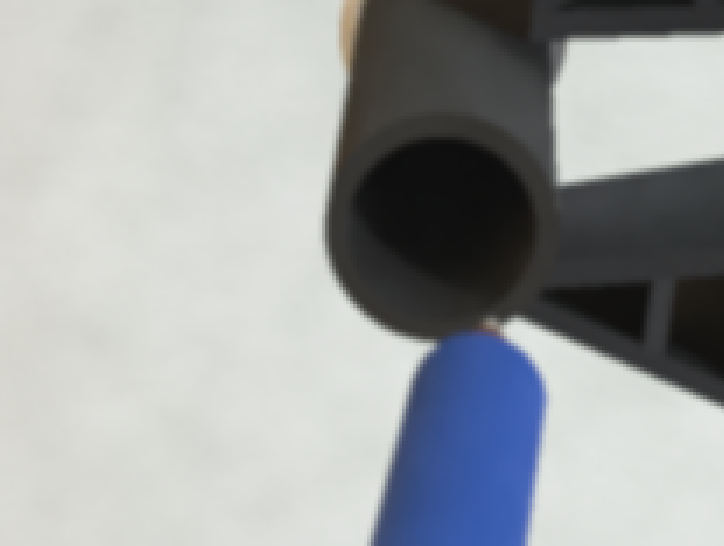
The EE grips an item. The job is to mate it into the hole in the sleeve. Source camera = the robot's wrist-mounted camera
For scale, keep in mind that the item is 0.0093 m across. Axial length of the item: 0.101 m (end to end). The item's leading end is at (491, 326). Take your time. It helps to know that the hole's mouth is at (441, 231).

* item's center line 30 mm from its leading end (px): (455, 515)
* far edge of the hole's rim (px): (438, 322)
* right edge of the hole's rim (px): (536, 233)
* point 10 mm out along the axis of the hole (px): (438, 284)
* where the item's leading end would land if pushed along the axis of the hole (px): (491, 316)
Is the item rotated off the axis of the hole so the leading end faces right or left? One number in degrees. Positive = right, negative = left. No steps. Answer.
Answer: 4
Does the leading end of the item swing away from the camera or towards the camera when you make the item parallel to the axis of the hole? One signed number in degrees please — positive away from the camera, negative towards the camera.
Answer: 0
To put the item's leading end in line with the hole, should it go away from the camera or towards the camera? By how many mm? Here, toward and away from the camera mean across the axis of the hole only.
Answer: towards, 6.1 mm
